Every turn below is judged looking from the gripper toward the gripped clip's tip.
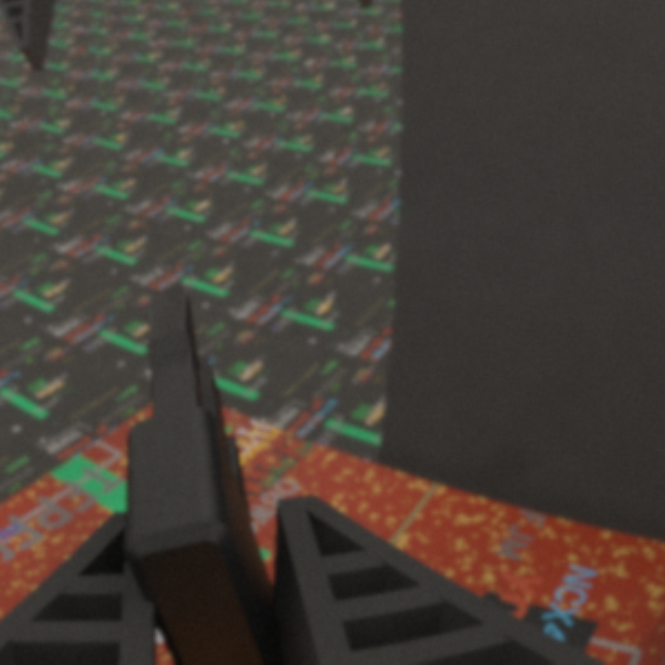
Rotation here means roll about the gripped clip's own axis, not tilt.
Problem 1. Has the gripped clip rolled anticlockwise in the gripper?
yes
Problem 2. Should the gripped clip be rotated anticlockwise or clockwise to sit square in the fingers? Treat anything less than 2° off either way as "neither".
clockwise
